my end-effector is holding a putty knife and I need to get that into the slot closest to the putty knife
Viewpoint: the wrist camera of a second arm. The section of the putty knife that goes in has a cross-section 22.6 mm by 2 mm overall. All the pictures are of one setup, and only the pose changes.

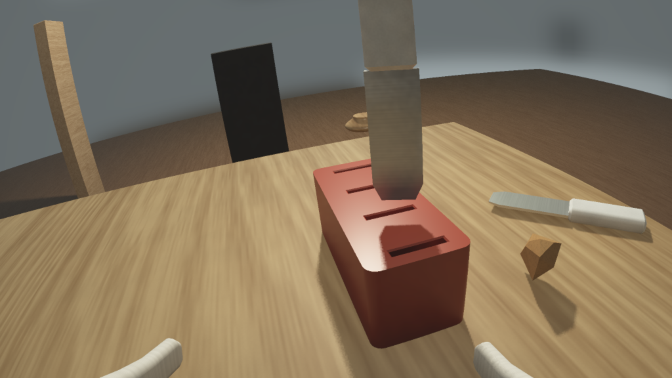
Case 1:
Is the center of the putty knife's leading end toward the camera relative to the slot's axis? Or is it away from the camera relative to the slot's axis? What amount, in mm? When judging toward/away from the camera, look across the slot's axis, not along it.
toward, 4 mm
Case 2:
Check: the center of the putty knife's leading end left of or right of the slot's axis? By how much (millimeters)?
right, 4 mm
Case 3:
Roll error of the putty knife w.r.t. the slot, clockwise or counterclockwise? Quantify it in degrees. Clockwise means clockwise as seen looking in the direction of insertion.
clockwise, 24 degrees
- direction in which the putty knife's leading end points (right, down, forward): [0.11, 0.90, 0.41]

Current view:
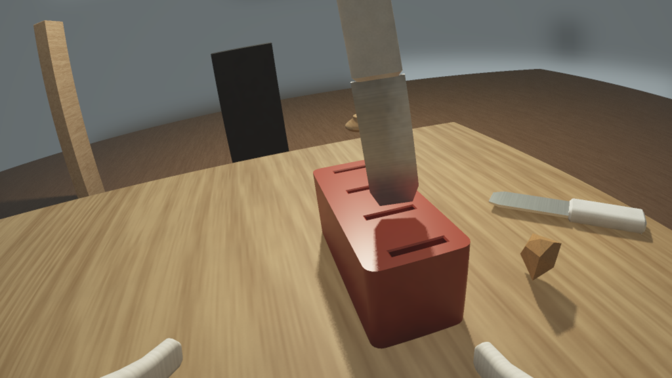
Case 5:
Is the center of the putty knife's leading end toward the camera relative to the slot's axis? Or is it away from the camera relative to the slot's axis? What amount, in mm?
toward, 1 mm
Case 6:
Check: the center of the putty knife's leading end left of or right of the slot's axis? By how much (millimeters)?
right, 3 mm
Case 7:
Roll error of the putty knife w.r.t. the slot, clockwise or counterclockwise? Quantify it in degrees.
clockwise, 17 degrees
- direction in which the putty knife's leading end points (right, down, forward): [0.19, 0.89, 0.42]

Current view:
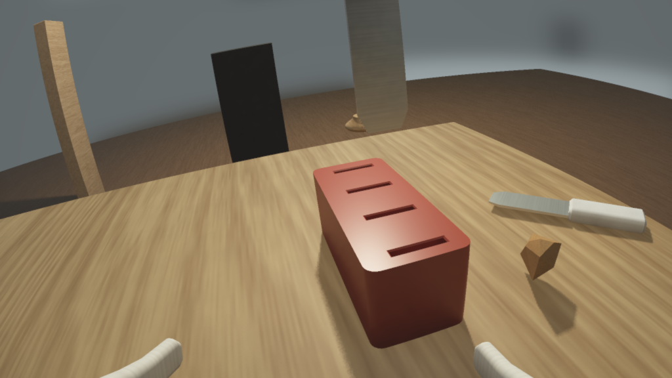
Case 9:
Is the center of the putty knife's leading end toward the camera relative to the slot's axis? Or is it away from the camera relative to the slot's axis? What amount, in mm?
0 mm
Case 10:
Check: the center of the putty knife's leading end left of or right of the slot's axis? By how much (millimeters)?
0 mm
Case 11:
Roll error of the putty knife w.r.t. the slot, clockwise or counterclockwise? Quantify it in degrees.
0 degrees
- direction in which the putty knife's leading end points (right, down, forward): [0.12, 0.91, 0.40]
